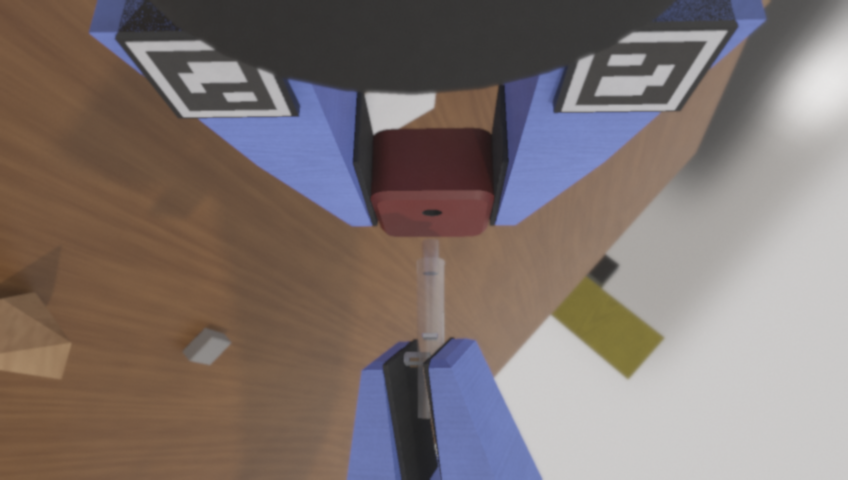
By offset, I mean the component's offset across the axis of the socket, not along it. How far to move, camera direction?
6.8 mm toward the camera.
